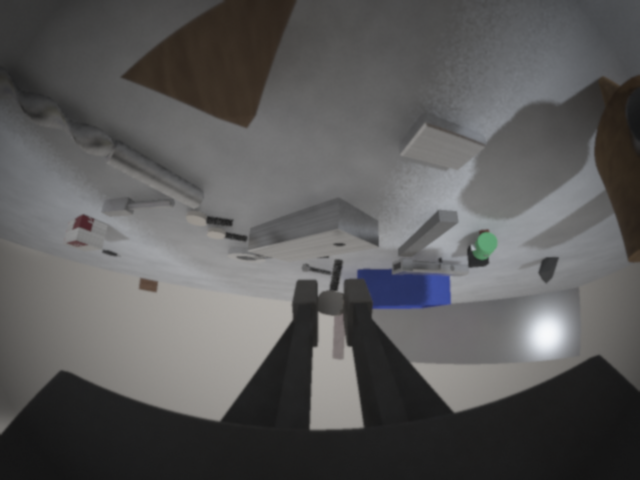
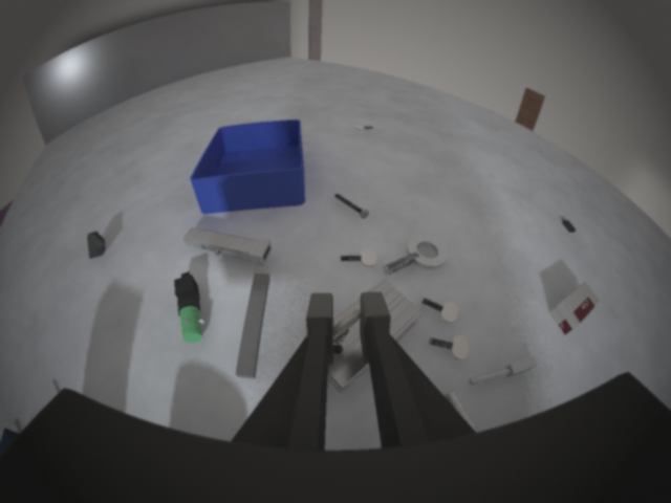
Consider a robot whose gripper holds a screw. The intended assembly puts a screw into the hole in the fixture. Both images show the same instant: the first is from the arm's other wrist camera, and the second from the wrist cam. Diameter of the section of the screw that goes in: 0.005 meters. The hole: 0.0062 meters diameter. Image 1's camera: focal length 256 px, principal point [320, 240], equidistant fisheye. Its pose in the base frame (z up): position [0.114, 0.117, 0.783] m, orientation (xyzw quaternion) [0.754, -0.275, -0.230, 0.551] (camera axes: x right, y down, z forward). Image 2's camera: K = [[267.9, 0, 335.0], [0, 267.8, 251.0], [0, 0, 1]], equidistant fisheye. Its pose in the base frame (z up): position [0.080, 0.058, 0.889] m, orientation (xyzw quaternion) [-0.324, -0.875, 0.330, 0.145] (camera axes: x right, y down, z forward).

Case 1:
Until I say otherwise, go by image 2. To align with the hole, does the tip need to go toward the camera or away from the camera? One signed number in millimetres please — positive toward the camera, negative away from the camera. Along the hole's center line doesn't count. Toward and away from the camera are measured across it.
1
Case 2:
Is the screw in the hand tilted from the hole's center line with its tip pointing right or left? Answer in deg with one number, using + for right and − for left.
-8
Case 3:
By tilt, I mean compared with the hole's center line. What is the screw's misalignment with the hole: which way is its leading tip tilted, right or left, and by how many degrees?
Left, 8 degrees
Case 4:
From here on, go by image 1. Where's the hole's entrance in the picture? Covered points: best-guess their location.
[339, 244]
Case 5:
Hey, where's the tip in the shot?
[339, 260]
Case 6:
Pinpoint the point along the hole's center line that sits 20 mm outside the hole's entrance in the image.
[338, 285]
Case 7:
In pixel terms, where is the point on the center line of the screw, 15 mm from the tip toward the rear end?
[333, 289]
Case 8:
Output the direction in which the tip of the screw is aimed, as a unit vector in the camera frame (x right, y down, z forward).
[0.19, -0.94, 0.27]
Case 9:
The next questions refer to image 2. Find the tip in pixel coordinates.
[338, 341]
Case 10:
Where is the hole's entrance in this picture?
[337, 348]
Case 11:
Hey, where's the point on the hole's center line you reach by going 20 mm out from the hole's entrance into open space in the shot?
[339, 334]
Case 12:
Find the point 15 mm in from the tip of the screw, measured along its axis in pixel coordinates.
[344, 329]
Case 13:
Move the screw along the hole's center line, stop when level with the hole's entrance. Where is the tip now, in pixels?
[337, 346]
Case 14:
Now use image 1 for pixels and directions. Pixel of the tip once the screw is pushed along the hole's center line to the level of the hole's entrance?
[339, 245]
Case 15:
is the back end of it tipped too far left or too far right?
left
